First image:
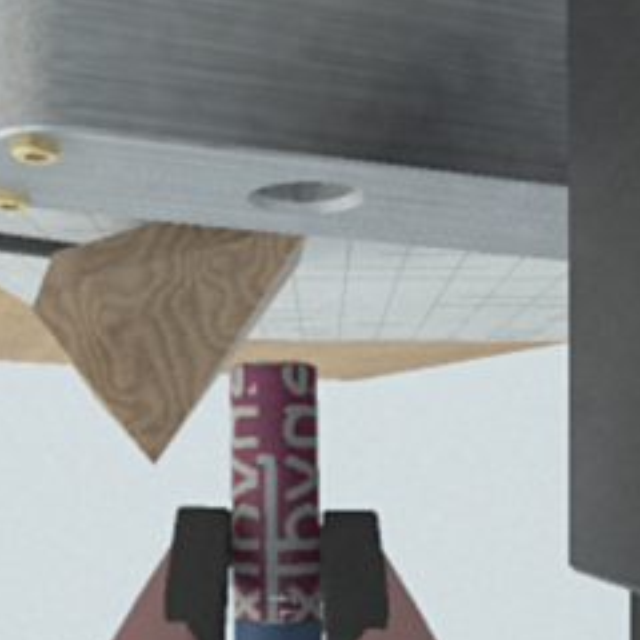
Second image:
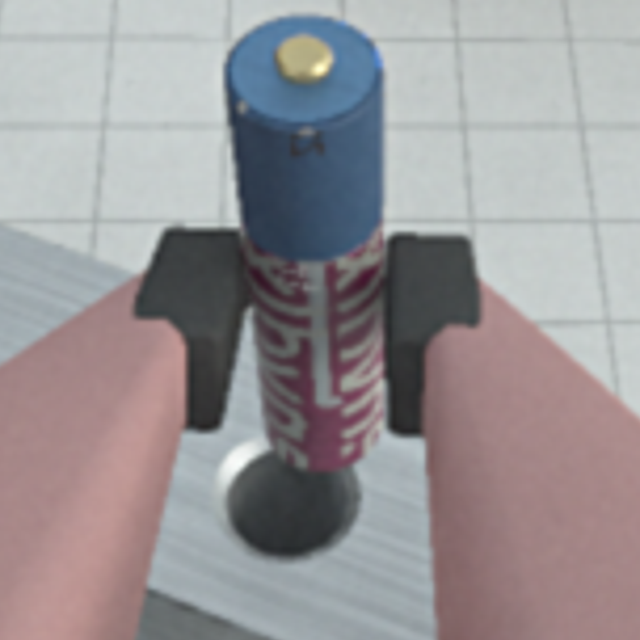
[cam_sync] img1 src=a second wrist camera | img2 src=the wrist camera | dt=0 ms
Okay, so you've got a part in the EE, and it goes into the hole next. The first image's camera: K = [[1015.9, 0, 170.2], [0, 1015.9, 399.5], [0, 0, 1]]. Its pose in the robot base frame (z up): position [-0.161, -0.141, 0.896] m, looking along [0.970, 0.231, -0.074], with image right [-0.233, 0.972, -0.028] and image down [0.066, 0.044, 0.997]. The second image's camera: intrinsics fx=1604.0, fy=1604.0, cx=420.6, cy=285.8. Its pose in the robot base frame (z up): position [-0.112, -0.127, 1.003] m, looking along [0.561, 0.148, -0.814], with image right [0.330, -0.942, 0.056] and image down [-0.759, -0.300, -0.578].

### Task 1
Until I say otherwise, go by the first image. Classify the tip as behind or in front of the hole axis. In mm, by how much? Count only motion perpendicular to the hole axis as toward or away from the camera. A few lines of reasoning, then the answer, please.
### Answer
The first image: tip at [273, 365], hole at [305, 198]
The second image: tip at [323, 420], hole at [287, 495]
Let g be the gap along the axis, d the offset away from the first image's camera, and s the offset to the right in the first image
s ≈ -3.6 mm
In the first image it looks 19.6 mm out along the axis: 0.96 g + 0.27 d = 19.6
In the second image it looks 6.3 mm out along the axis: 0.47 g + 0.88 d + 0.05 s = 6.3
Solving: g = 21.6 mm, d = -4.2 mm
So: in front, 4.2 mm
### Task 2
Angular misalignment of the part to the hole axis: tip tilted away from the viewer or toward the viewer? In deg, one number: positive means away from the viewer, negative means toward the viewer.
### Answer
-1
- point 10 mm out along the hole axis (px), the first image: [304, 277]
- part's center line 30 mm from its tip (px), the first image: [277, 618]
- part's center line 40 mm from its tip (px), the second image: [305, 109]
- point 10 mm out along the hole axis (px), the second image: [285, 445]
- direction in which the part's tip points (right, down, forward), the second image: [-0.02, 0.59, 0.81]
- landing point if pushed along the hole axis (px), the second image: [322, 532]
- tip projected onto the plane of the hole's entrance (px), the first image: [276, 189]
